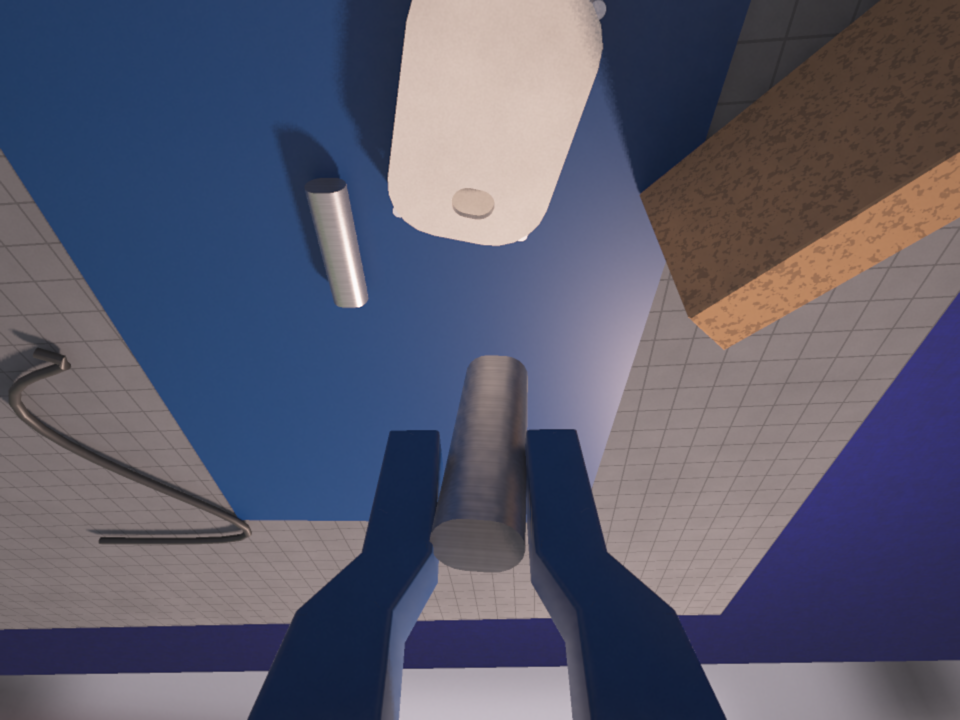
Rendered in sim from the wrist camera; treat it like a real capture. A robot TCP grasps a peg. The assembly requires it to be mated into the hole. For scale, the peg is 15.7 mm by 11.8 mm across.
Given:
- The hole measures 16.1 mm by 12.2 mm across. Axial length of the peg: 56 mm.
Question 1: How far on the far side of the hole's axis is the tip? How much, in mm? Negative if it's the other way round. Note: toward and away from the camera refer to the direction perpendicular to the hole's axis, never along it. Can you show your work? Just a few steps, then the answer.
Tip at [496, 376], hole at [473, 204]
Gap along the axis ≈ 88.1 mm
Pushed straight in, it lands at [490, 196]
Its miss has a component of 7.1 px closer to the camera
Scale that way ≈ 2.46 px/mm
Offset = 7.1 / 2.46 = 2.9 mm
So: -2.9
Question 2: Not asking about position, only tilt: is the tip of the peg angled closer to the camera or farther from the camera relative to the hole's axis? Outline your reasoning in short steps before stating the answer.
If it were straight, the peg would be seen about 48° from end-on
It's seen about 30° from end-on
Its back end leans 48 - 30 = 18° closer to the camera, so its tip points farther from the camera
So: farther
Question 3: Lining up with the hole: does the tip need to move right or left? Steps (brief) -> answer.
Tip at [496, 376], hole at [473, 204]
Gap along the axis ≈ 88.1 mm
Pushed straight in, it lands at [490, 196]
Its miss has a component of 17.8 px right
Scale that way ≈ 2.72 px/mm
Offset = 17.8 / 2.72 = 6.5 mm
So: left
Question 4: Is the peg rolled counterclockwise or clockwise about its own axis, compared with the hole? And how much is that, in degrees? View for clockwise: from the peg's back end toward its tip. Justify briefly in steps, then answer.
Across its tip, its midline runs from [466, 374] to [527, 377]
Matched to the hole, that would run from [467, 368] to [526, 383]
So it's rolled about 14° counterclockwise
So: counterclockwise, 14°
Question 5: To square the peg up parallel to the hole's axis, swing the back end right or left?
right
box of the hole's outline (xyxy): [451, 188, 494, 219]
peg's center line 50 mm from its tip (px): [480, 519]
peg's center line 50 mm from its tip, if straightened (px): [503, 572]
